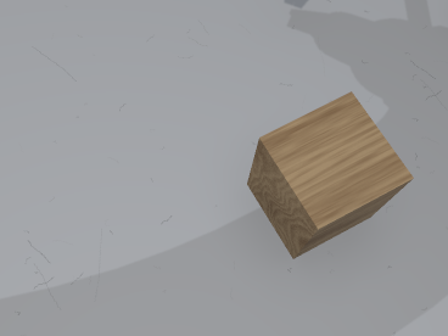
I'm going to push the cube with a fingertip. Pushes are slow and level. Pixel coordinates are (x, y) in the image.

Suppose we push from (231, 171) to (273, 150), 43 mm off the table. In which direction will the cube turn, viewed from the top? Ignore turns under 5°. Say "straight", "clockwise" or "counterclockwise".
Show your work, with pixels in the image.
In the image, it goes mostly right.
The center of mass is at (320, 181). Projected to the push's height, it's at (327, 169).
The push's line passes above the center of mass.
Pushing right, above the center of mass, turns it clockwise.
Answer: clockwise
